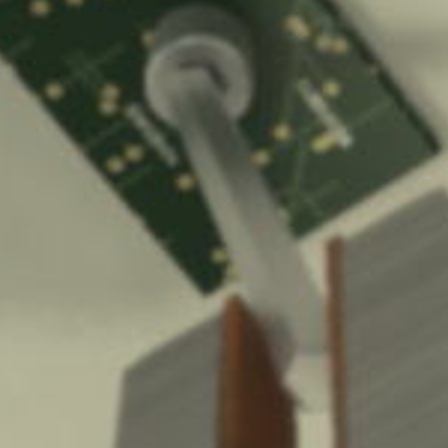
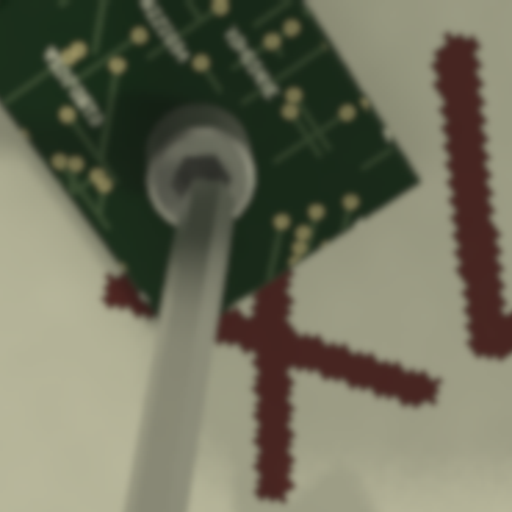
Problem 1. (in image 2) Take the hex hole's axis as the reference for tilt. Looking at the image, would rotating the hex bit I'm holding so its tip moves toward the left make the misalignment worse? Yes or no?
No
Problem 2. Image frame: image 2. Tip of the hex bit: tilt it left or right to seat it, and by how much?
Left by 10°
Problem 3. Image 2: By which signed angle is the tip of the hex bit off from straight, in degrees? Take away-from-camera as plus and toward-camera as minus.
-11°
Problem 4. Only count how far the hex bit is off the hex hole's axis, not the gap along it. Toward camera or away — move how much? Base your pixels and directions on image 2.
0.7 mm toward the camera.
